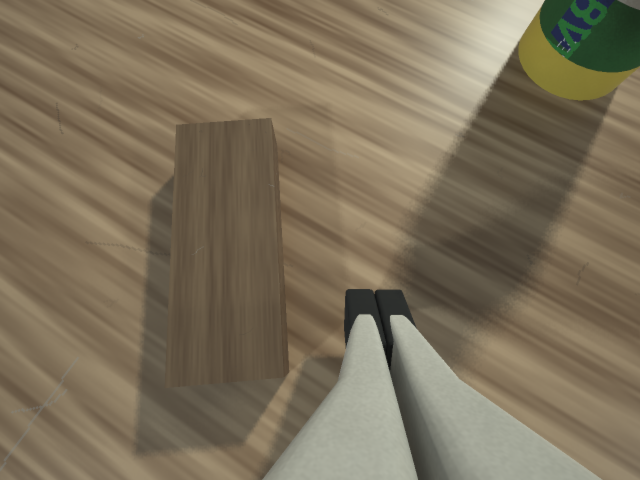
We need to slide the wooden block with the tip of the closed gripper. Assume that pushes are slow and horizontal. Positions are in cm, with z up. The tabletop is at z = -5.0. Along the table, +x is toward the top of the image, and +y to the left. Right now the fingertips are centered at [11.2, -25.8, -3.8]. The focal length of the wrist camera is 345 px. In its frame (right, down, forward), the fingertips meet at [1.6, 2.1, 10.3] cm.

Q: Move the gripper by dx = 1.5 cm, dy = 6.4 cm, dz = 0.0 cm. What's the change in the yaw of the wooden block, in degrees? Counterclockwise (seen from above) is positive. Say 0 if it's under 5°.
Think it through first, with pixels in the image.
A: The push goes from [372, 309] to [165, 259].
In the image, it goes mostly left.
The center of mass is at [231, 245]. Projected to the push's height, it's at [228, 242].
The push's line passes below the center of mass.
Pushing left, below the center of mass, turns it clockwise.
Answer: -49

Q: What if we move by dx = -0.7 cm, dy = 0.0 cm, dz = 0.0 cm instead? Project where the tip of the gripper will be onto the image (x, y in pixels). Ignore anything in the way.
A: [373, 334]
